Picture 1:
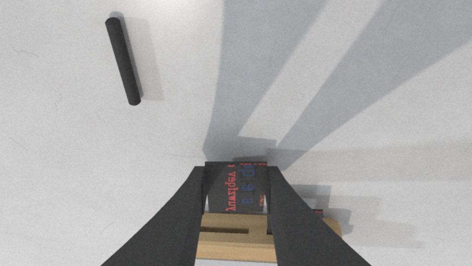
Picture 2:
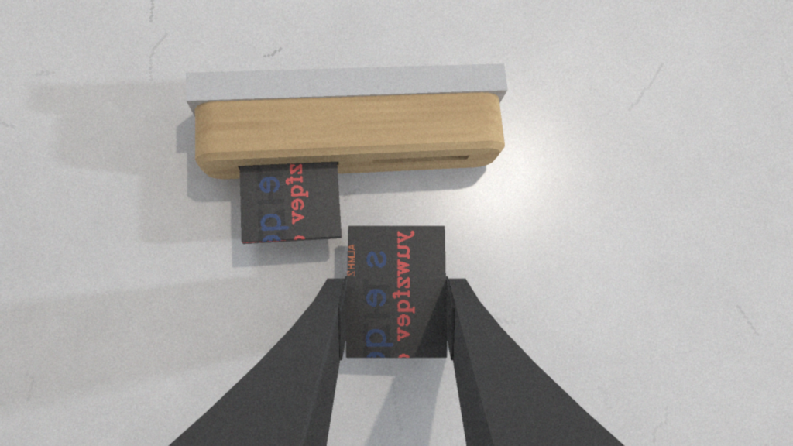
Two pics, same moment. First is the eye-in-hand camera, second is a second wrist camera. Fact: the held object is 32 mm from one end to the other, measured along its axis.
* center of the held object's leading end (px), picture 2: (396, 226)
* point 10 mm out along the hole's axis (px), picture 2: (424, 196)
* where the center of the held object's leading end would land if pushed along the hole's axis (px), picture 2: (391, 161)
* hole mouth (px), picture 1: (222, 229)
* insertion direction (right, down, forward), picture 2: [-0.08, -0.97, 0.23]
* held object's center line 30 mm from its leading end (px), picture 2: (396, 349)
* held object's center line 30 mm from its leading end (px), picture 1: (235, 166)
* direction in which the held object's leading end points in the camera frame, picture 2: [0.00, -0.97, 0.22]
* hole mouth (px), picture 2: (420, 159)

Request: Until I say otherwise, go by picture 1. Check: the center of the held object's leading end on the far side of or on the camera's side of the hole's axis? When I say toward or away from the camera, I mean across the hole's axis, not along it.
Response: camera's side
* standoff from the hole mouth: 17.2 mm
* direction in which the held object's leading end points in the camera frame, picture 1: [0.00, 0.71, 0.70]
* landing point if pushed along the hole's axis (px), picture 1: (238, 230)

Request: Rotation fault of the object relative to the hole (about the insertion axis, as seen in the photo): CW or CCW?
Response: CCW

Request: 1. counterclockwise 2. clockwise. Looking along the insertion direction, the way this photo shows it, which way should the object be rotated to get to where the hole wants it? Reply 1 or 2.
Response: 2
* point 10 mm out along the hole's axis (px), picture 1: (220, 218)

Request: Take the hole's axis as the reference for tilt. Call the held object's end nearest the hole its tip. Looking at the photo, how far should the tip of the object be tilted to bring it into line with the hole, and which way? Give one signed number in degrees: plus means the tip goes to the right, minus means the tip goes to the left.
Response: 5°

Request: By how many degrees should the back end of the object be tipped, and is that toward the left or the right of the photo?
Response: 5°, toward the left.
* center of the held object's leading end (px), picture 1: (235, 210)
